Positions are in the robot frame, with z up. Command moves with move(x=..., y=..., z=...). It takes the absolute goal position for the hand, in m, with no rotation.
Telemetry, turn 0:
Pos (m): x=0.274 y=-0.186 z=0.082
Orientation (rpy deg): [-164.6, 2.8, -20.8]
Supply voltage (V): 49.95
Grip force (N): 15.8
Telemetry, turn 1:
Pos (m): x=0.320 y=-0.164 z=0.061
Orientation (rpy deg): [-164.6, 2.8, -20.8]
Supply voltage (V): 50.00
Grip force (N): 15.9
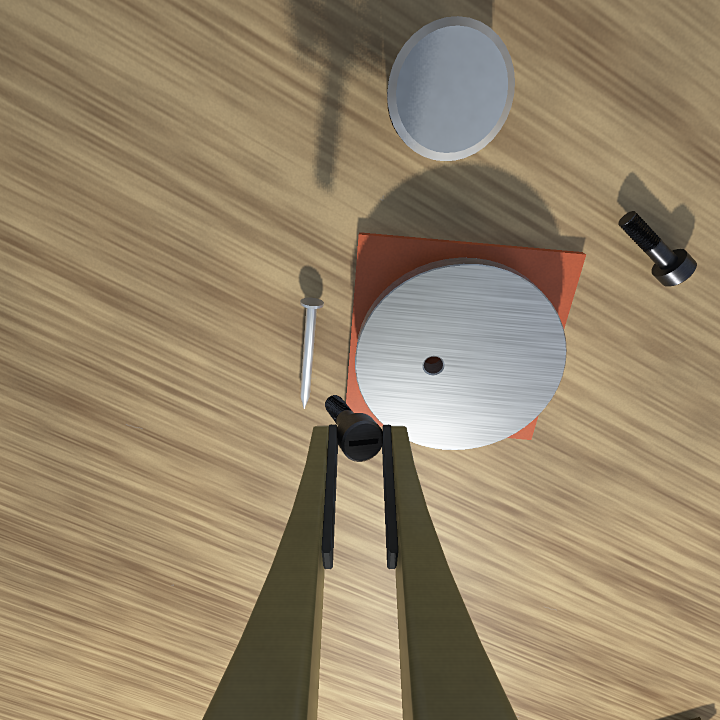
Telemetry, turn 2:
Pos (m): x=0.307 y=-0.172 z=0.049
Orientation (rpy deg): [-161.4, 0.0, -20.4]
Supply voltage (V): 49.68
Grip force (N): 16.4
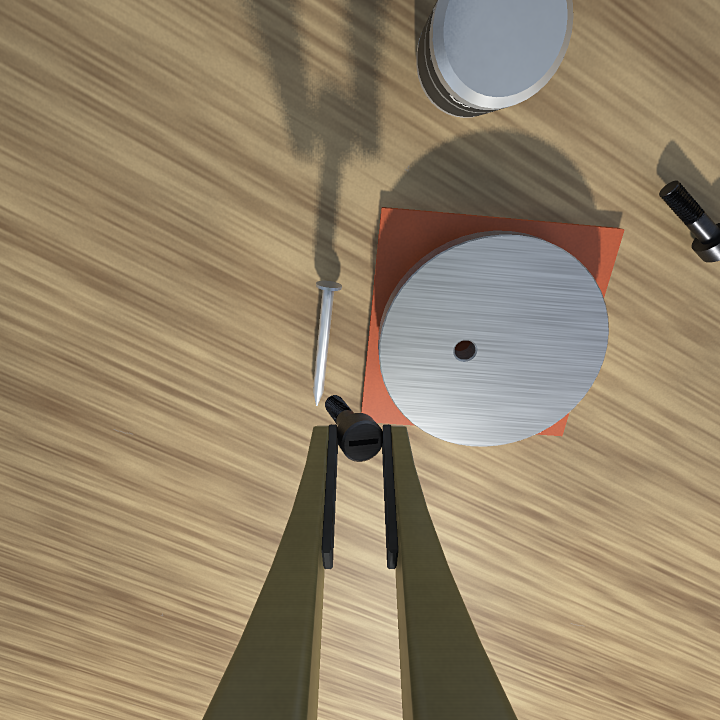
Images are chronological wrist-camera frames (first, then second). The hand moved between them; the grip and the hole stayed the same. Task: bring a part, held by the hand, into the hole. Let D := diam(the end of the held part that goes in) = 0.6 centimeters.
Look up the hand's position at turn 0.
x=0.274 y=-0.186 z=0.082

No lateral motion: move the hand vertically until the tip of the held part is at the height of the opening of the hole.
move(x=0.307, y=-0.172, z=0.040)

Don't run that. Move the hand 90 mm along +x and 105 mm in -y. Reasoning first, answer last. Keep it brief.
Now at x=0.307 y=-0.172 z=0.049
Move by x=0.090 y=-0.105 z=0.000
x: 0.307 + 0.090 = 0.397
y: -0.172 - 0.105 = -0.277
z: 0.049 + 0.000 = 0.049
Answer: move(x=0.397, y=-0.277, z=0.049)
